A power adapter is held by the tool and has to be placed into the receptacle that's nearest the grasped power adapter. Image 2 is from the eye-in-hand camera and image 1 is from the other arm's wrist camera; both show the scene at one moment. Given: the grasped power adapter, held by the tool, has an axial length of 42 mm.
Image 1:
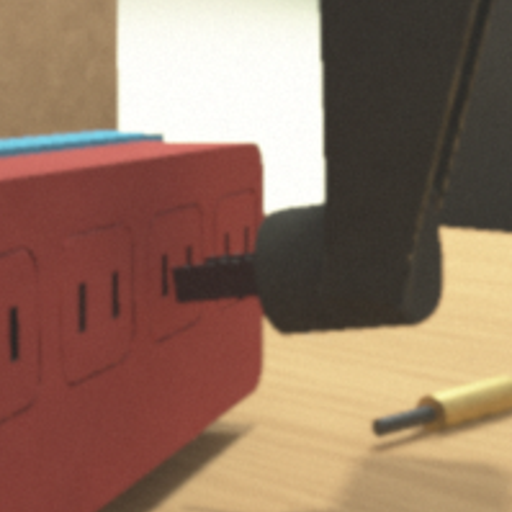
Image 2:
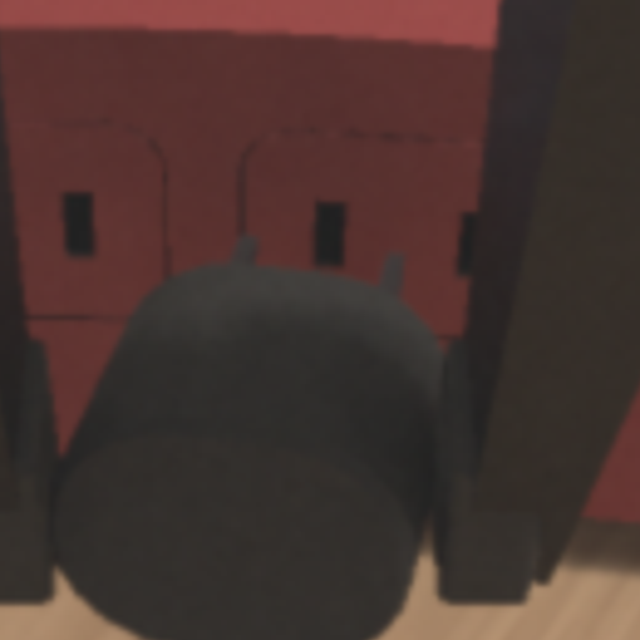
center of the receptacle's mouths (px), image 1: (177,270)
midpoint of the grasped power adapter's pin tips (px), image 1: (191,280)
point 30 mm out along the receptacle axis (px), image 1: (339,278)
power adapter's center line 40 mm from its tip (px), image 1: (411,258)
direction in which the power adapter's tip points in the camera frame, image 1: [-0.88, 0.08, 0.47]
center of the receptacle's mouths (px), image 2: (401,239)
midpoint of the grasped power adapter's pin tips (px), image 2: (321,272)
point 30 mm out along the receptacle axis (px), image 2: (392,466)
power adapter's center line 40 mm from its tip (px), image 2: (230,538)
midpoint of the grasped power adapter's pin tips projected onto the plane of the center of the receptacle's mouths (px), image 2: (324,238)
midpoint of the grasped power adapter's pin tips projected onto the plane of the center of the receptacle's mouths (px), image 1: (164,278)
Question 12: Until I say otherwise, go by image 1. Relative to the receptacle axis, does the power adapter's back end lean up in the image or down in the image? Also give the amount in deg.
up, 7 degrees
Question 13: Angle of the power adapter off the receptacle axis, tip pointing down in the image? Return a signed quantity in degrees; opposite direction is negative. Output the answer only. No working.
7
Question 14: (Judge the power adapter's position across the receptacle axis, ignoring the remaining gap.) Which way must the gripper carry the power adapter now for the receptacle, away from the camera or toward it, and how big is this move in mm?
Away from the camera, 6.6 mm.
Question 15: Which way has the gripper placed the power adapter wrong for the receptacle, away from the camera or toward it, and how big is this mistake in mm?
Toward the camera, 6.6 mm.
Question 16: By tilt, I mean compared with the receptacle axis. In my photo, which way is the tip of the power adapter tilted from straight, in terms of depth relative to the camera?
Away from the camera
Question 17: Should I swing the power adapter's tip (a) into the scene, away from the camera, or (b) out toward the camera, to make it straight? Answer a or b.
b
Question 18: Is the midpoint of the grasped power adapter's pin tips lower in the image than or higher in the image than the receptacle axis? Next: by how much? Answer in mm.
lower, 1.5 mm
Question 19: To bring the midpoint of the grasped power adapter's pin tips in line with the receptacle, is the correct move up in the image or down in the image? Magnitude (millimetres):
up, 1.5 mm
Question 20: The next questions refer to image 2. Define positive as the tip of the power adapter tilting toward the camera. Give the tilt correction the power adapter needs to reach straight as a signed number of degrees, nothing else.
9
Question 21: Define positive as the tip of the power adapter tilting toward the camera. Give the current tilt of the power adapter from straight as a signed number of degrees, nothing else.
-9
